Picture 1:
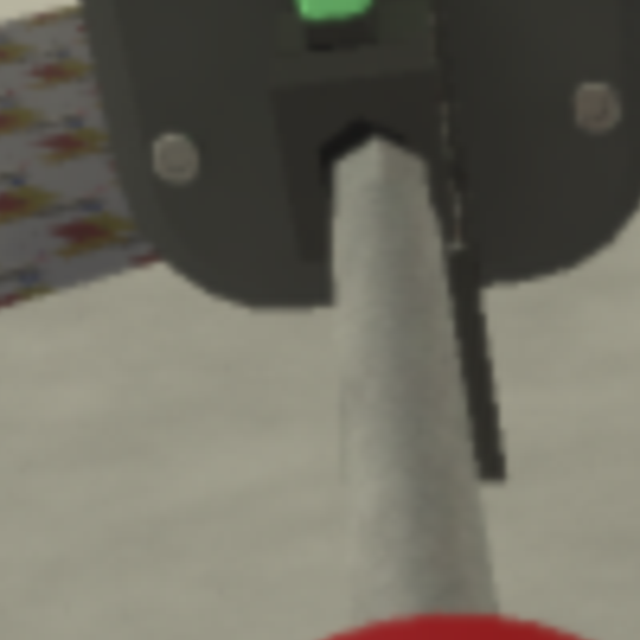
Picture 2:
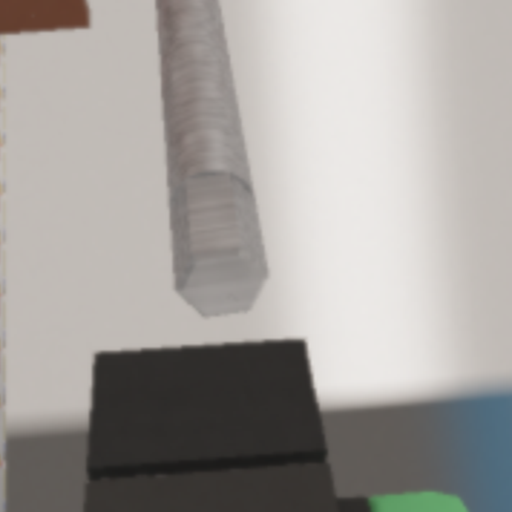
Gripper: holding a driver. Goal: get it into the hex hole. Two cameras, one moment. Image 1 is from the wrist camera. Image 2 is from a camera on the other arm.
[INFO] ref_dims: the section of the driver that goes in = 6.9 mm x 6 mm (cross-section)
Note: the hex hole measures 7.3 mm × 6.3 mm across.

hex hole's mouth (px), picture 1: (365, 167)
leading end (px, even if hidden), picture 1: (380, 186)
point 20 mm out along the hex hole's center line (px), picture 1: (364, 254)
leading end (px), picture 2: (222, 286)
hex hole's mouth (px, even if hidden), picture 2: (204, 416)
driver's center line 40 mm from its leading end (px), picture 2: (192, 39)
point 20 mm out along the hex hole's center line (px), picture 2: (193, 236)
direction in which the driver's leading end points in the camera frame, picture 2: [0.10, 0.55, -0.83]
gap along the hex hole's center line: 11.5 mm
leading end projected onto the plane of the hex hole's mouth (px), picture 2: (233, 398)
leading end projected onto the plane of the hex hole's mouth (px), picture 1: (380, 140)
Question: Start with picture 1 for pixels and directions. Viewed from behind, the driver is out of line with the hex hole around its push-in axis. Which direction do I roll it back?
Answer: Counterclockwise
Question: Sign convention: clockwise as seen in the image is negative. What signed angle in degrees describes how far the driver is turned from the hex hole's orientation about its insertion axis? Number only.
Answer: -5
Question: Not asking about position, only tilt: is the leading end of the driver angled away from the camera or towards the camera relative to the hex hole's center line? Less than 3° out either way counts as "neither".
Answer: neither
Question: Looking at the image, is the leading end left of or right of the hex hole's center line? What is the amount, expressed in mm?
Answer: right, 1.1 mm
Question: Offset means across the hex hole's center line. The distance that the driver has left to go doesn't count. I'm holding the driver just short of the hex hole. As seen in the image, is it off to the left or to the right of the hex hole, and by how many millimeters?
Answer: To the right, 1.1 mm
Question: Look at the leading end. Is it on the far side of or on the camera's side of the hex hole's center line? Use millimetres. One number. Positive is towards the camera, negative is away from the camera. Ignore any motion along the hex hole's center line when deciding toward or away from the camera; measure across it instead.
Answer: 2.0
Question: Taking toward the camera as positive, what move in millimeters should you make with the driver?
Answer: -2.0 mm
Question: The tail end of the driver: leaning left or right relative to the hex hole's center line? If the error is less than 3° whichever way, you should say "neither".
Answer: neither
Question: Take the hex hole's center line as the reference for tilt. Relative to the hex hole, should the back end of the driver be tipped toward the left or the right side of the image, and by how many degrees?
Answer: Toward the left side, 2 degrees
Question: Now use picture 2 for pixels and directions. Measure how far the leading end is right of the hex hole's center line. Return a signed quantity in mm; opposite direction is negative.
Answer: 1.9
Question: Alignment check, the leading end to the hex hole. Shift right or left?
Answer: left
